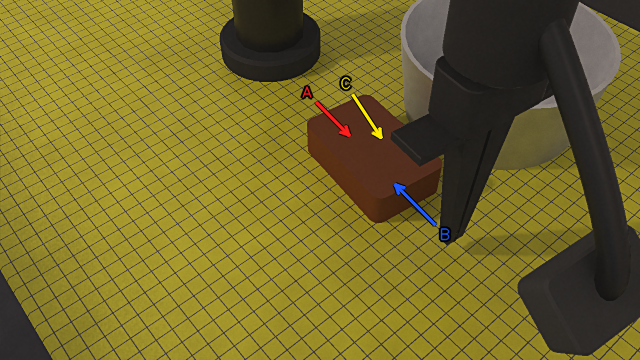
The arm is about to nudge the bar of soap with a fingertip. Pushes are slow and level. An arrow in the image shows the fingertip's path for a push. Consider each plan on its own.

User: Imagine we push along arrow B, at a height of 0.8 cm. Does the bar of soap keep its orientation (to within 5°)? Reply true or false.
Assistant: true

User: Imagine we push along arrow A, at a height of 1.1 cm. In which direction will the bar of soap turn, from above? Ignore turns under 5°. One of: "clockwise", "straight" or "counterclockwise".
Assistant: straight
